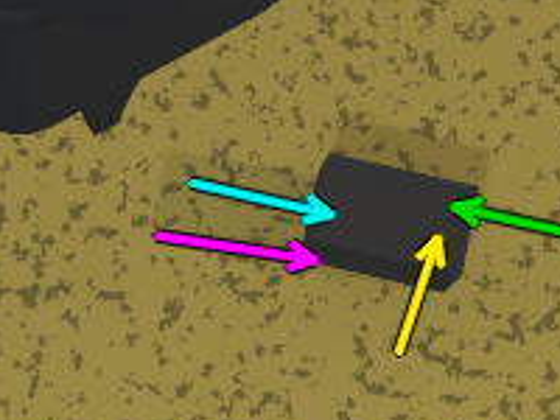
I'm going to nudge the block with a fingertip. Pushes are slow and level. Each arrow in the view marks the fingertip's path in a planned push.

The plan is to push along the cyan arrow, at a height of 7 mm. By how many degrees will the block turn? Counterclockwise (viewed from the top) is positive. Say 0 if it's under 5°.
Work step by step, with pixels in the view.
The push goes from [192, 183] to [330, 214].
In the view, it goes mostly right.
The center of mass is at [387, 223].
The push's line passes through the center of mass.
Pushing right, through the center of mass, slides it with almost no turn.
Answer: 0
